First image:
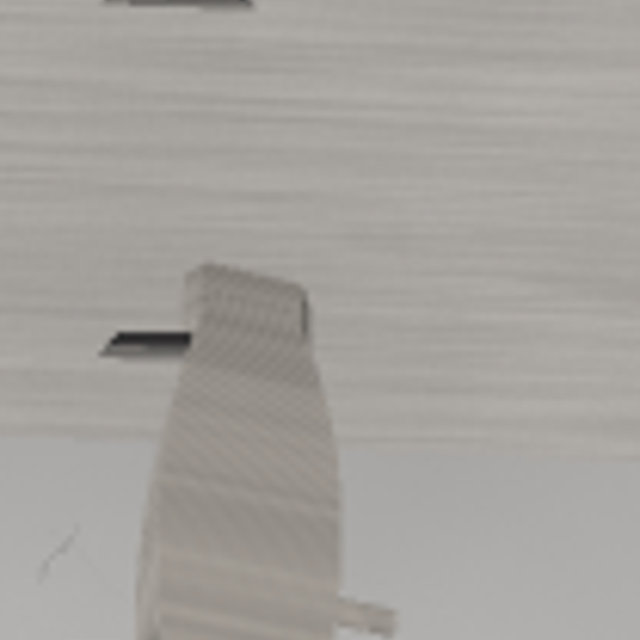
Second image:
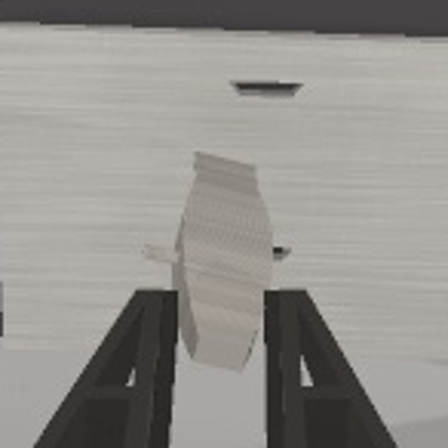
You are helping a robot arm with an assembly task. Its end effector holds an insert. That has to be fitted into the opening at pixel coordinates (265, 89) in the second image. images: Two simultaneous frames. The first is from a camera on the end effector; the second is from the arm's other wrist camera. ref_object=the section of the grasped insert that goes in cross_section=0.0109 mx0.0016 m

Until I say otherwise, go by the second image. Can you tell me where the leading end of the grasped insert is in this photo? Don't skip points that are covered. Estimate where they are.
(224, 162)
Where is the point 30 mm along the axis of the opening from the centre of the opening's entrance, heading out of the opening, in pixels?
(270, 174)
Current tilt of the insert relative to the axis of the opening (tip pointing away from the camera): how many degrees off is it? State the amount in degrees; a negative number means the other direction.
+6.3
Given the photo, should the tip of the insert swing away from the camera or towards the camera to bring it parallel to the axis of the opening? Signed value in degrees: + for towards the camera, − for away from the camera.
+6.3
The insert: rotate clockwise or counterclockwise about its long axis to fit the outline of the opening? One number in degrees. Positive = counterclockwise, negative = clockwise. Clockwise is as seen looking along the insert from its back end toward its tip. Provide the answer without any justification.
+13.0
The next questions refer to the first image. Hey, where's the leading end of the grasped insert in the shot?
(249, 279)
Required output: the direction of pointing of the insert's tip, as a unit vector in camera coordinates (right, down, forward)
[0.01, -0.56, 0.83]
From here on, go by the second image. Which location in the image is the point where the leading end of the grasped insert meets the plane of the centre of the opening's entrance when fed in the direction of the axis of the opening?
(224, 142)
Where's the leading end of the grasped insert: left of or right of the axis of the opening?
Left
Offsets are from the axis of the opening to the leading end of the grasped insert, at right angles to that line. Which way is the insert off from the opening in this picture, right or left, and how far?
Left, 7.4 mm
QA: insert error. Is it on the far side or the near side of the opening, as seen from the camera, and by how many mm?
Far side, 10.3 mm
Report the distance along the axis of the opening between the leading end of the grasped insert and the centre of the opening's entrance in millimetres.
7.1 mm
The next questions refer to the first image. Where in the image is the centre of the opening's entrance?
(170, 346)
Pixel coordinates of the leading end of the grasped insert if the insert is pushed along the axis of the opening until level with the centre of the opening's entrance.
(251, 241)
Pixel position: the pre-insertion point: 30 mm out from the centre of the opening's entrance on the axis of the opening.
(151, 529)
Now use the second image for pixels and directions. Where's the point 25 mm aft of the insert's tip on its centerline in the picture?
(223, 224)
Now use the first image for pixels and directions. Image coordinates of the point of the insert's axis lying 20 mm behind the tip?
(244, 420)
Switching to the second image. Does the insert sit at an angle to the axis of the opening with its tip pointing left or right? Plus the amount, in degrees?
0.1 degrees right
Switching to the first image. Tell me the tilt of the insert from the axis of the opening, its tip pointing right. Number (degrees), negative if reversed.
-0.7
